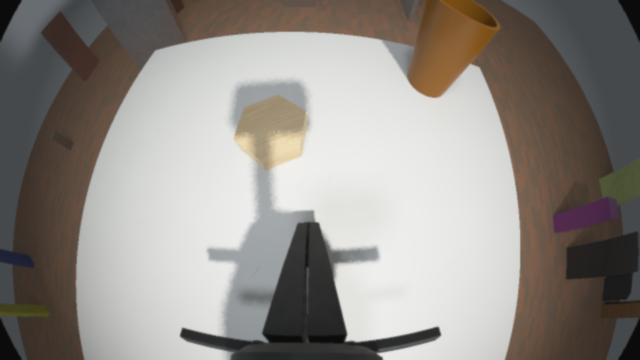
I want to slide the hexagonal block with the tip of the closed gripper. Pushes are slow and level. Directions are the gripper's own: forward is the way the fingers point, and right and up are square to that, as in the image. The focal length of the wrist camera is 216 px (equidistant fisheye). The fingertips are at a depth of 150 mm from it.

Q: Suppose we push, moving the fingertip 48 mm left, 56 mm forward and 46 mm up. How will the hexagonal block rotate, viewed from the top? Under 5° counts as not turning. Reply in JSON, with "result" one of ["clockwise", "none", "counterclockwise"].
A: {"result": "clockwise"}

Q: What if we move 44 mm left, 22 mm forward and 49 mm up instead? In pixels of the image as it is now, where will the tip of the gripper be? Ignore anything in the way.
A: [243, 149]
